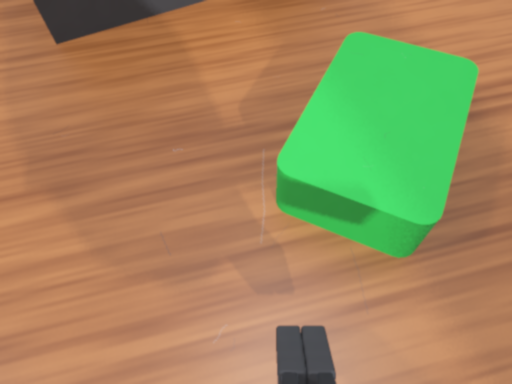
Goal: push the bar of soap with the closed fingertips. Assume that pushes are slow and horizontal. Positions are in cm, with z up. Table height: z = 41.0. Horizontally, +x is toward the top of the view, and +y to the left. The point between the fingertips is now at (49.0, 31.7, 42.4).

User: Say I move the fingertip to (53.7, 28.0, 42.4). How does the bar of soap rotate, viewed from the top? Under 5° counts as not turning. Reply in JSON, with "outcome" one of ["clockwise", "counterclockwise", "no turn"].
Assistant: {"outcome": "counterclockwise"}

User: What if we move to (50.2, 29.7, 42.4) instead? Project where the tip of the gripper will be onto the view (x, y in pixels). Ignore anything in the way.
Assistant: (361, 295)

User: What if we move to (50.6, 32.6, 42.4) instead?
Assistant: (269, 283)

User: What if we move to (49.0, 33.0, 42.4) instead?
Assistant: (257, 337)
